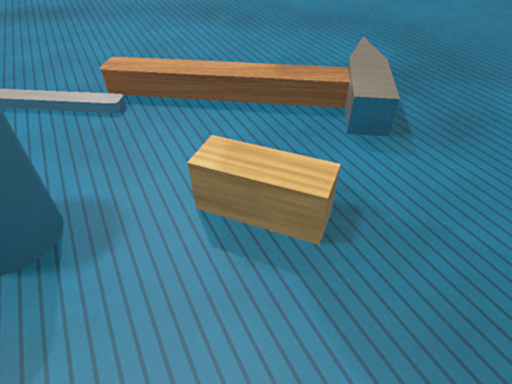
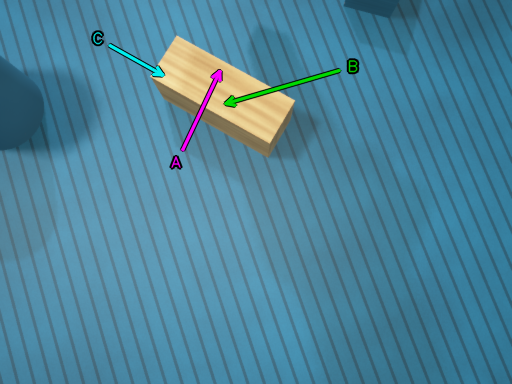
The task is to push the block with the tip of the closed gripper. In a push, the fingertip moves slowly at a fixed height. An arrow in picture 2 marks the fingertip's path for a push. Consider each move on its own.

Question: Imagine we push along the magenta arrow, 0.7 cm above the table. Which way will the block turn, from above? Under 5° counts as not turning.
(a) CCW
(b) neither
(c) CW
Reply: c

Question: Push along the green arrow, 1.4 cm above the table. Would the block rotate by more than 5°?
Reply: Yes
